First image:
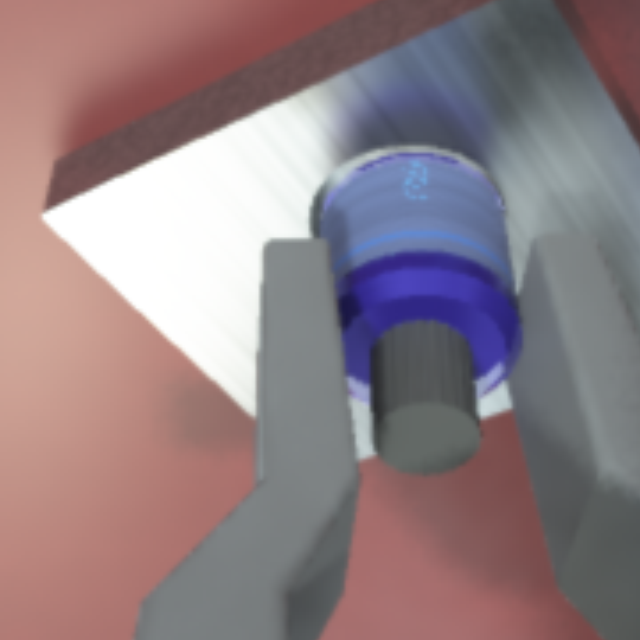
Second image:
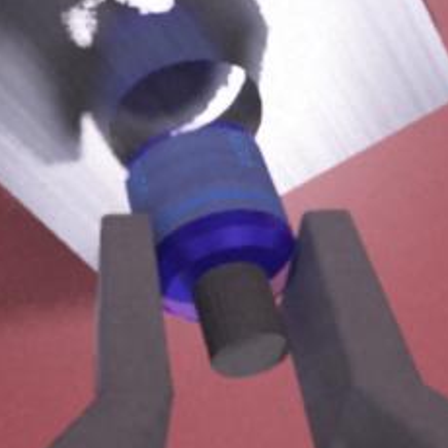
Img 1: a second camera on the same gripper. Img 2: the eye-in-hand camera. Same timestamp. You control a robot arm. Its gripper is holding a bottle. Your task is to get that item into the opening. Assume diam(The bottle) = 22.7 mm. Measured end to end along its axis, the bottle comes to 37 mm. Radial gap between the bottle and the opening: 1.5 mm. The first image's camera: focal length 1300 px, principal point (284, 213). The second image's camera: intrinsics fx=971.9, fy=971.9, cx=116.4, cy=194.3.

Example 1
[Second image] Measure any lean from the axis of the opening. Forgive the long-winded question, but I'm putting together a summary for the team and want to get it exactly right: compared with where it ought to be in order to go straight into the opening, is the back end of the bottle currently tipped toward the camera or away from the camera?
Away
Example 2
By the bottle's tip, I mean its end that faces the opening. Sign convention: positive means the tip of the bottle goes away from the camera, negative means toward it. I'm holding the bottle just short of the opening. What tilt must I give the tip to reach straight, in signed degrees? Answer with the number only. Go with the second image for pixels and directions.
5
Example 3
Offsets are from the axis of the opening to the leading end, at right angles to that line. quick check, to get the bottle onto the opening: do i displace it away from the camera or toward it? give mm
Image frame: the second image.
toward the camera, 4.4 mm
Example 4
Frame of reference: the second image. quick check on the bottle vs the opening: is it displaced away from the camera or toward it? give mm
away from the camera, 4.4 mm
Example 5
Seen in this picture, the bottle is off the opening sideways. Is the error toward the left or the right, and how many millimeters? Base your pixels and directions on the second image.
Toward the left, 1.4 mm
